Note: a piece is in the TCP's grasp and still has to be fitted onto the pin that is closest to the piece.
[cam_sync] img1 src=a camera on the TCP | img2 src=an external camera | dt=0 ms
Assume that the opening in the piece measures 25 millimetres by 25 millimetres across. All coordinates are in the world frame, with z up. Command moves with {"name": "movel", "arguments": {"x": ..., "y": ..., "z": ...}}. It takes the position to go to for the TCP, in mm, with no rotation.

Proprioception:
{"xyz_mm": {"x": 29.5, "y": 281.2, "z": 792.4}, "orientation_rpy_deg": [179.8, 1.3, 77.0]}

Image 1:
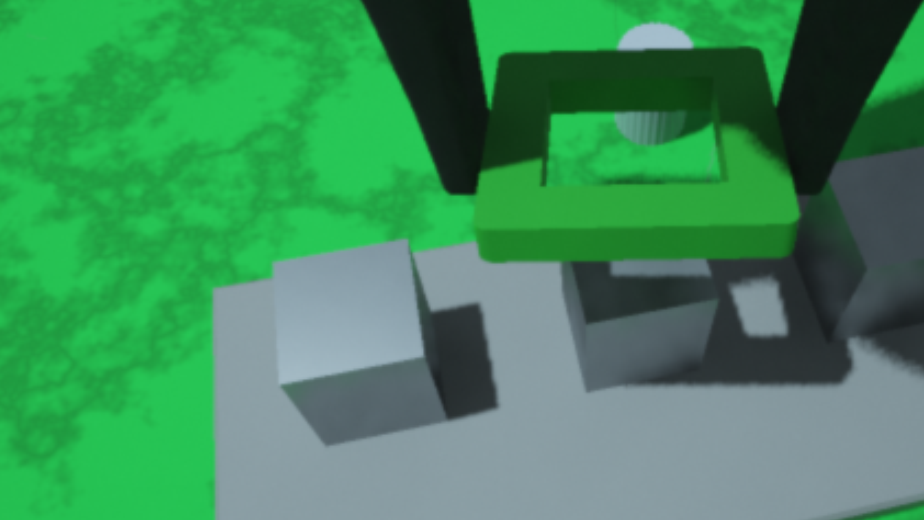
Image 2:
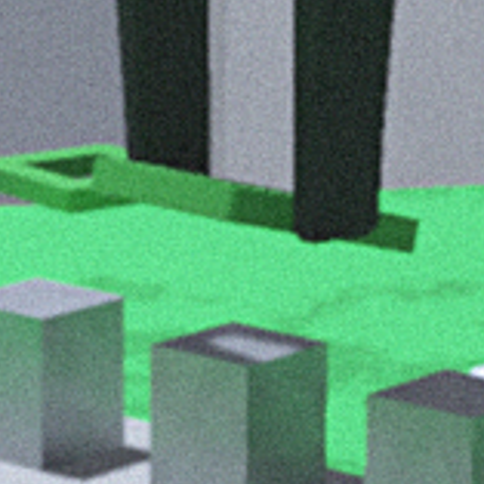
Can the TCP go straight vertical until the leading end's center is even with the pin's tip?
{"name": "movel", "arguments": {"x": 29.5, "y": 281.2, "z": 771.8}}
